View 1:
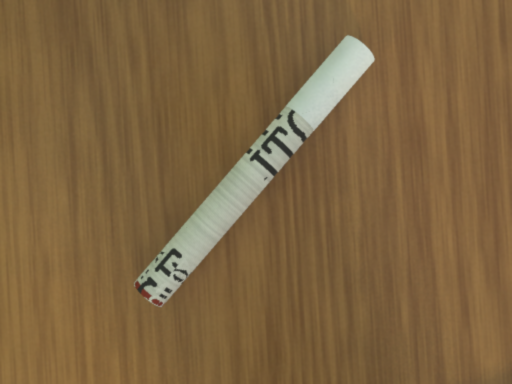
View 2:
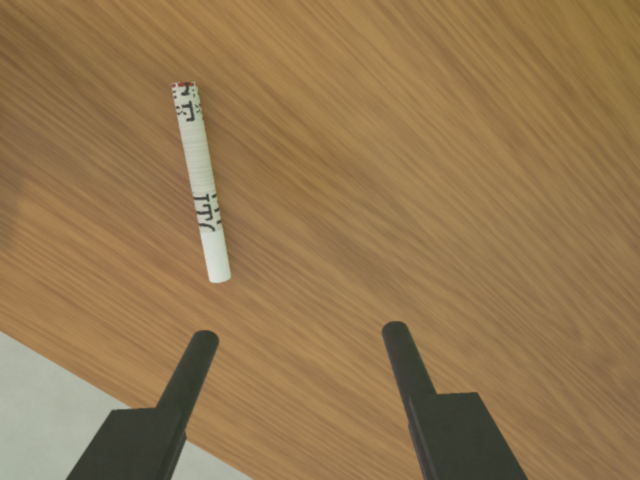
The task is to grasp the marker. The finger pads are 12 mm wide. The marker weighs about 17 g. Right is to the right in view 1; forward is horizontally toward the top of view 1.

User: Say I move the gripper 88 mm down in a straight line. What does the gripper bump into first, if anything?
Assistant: Nothing
